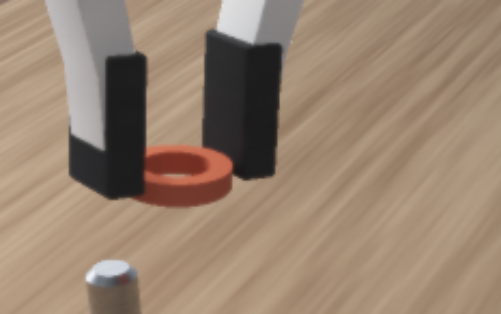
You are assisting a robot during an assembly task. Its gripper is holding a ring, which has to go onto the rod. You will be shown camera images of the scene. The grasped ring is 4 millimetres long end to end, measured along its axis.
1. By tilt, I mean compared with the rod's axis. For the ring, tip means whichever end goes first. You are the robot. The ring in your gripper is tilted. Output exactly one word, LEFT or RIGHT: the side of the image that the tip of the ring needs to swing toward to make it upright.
RIGHT
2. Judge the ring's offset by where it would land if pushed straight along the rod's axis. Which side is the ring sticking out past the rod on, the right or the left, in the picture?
right
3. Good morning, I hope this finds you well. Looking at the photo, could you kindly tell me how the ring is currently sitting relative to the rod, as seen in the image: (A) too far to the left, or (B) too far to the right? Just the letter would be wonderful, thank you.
B
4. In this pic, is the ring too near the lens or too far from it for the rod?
Too near
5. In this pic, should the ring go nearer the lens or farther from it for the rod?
Farther
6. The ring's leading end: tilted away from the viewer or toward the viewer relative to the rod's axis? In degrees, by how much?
toward, 2°
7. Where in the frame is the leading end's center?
(176, 187)
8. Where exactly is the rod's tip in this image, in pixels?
(110, 267)
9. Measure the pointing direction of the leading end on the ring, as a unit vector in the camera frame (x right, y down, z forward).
[-0.05, 0.86, 0.50]
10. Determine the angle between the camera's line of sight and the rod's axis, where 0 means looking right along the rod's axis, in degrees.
64°
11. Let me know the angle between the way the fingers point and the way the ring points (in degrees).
4°
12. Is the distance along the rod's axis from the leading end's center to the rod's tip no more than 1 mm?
no
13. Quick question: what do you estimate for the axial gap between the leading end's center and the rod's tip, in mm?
15.9 mm
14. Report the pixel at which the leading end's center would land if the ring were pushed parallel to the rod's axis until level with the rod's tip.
(182, 268)
